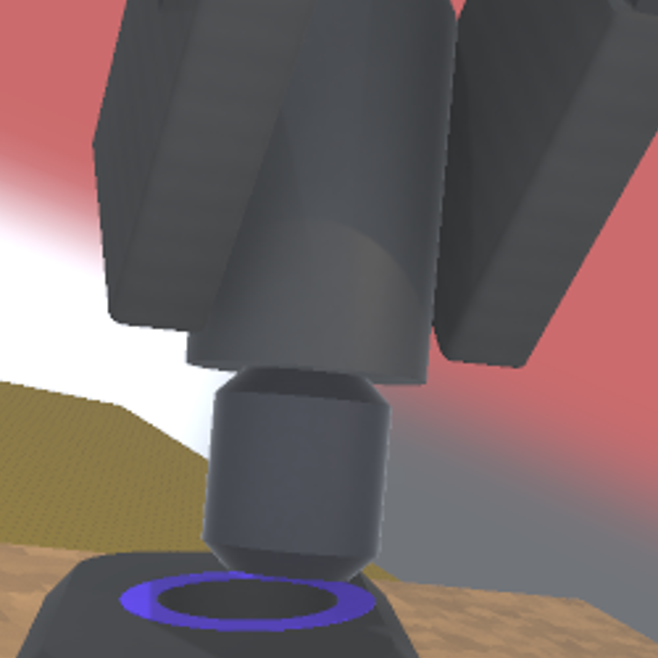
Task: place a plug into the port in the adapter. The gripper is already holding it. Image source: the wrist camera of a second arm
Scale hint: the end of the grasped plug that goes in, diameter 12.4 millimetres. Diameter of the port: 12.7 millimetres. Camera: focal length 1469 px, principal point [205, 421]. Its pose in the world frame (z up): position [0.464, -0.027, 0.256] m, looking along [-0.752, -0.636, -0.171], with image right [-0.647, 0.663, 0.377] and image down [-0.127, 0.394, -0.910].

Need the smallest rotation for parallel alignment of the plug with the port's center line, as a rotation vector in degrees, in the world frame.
[-1, 8, 3]

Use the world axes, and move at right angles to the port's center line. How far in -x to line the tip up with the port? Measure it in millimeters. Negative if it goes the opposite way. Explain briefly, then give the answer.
Move right ≈ -2.8 mm, along [-0.61, 0.69, 0.38]
Move away from the camera ≈ -0.6 mm, along [-0.76, -0.65, -0.05]
x: -2.8 × -0.61 + -0.6 × -0.76 = 2.2 mm
Final answer: -2.2

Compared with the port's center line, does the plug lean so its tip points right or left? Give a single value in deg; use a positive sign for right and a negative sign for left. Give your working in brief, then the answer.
Tip at [287, 573]
30 mm back along its center line: [325, 146]
If it were straight, that would be at [290, 136]
The difference has a component of 36.1 px right
At about 14.57 px/mm, that's 36.1 / 14.57 = 2.5 mm
Its rear end leans asin(2.5 / 30) = 5° that way, so its tip points left
Final answer: -5

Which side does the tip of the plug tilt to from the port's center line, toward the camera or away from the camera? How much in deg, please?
8° toward

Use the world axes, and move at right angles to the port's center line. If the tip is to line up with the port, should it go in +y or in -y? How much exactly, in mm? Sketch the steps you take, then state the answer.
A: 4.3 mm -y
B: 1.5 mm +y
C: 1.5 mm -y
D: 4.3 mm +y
Move right ≈ -2.8 mm, along [-0.61, 0.69, 0.38]
Move away from the camera ≈ -0.6 mm, along [-0.76, -0.65, -0.05]
y: -2.8 × 0.69 + -0.6 × -0.65 = -1.5 mm
Final answer: C

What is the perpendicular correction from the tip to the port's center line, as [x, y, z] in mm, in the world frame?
[2.2, -1.6, -1.0]

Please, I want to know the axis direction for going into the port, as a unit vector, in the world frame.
[-0.21, 0.32, -0.92]
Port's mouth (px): [247, 598]
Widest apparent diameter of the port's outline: 182 px
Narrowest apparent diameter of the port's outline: 42 px
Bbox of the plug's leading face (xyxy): [226, 566, 349, 581]
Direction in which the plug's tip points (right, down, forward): [-0.09, 1.00, -0.02]
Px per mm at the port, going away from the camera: 3.3
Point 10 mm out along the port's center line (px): [247, 456]
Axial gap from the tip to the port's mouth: 1.7 mm
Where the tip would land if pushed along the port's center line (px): [287, 597]
